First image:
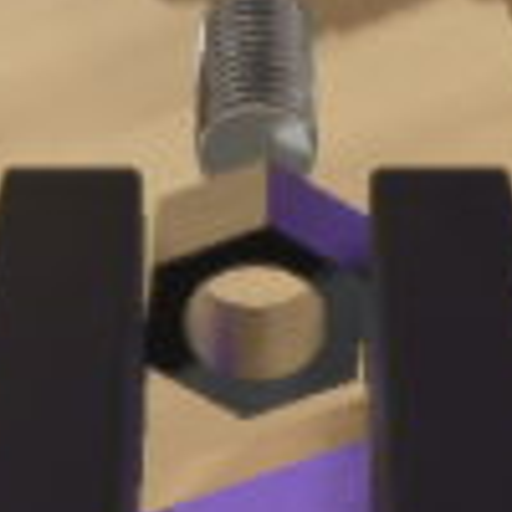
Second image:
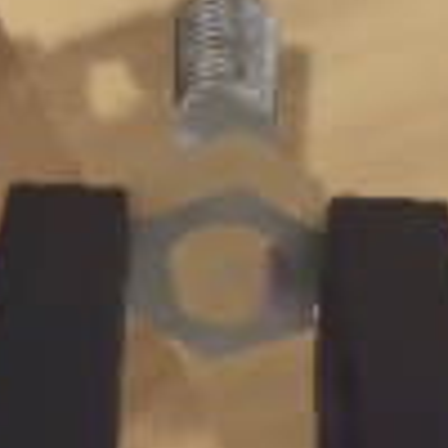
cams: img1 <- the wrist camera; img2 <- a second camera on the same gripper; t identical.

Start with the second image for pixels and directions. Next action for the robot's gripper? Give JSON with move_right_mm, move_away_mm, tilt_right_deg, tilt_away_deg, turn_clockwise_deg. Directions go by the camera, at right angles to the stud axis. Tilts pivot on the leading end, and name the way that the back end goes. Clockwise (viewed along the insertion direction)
{"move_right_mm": 0.0, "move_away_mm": 0.0, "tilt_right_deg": 0, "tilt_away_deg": 0, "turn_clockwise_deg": 0}
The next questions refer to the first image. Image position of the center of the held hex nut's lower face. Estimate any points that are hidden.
[256, 251]
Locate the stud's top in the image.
[256, 156]
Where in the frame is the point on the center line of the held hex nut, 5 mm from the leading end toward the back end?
[255, 322]
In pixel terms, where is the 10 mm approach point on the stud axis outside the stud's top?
[256, 288]
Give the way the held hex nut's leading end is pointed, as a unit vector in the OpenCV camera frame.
[0.00, -0.46, 0.89]
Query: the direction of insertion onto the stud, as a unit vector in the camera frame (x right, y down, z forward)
[0.00, -0.46, 0.89]
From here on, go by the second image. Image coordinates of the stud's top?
[225, 130]
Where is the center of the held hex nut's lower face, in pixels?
[225, 212]
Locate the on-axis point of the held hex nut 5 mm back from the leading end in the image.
[225, 273]
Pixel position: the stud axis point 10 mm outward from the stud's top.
[225, 244]
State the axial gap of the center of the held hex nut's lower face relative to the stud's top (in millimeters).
7.4
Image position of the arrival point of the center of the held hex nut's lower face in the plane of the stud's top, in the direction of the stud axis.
[225, 130]
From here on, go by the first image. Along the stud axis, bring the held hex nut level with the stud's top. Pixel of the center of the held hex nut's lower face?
[256, 156]
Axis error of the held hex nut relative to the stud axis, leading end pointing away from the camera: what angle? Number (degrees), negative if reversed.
0
